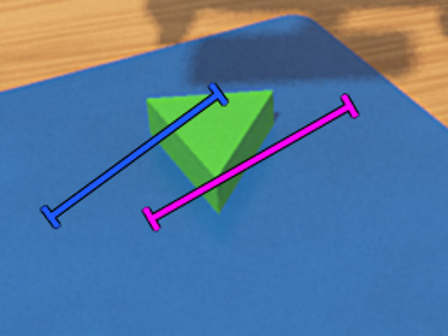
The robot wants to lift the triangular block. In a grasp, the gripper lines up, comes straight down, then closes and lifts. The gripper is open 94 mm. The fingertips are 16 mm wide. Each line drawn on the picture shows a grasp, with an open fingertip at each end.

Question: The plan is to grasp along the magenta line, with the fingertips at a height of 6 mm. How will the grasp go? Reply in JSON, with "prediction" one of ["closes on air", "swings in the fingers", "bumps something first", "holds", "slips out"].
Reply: {"prediction": "holds"}
